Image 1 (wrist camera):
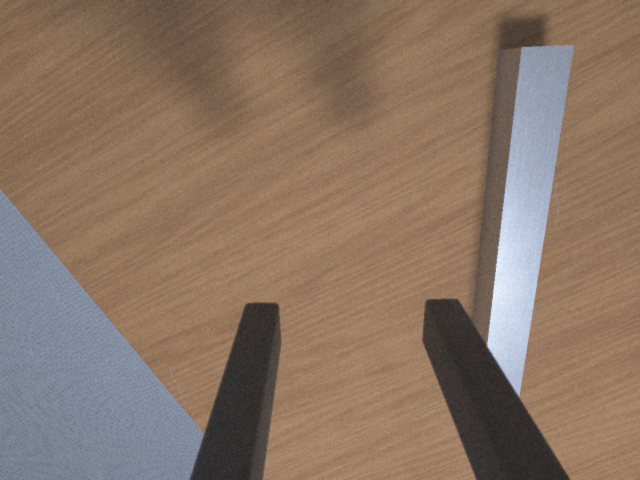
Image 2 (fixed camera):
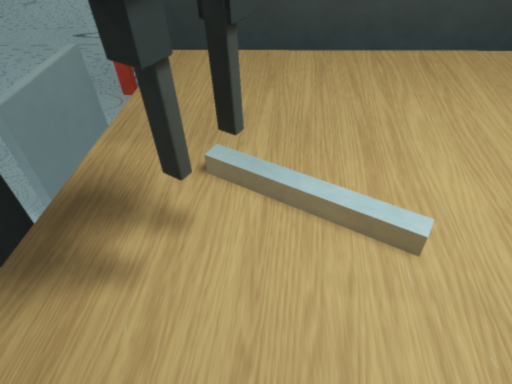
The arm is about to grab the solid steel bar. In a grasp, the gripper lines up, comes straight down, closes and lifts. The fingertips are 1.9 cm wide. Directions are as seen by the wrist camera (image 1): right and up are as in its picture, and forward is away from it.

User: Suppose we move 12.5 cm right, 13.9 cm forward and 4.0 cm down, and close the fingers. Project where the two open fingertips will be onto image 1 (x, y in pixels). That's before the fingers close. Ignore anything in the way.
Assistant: (481, 342) and (556, 340)

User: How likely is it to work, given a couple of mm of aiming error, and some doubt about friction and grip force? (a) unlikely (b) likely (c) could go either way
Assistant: a
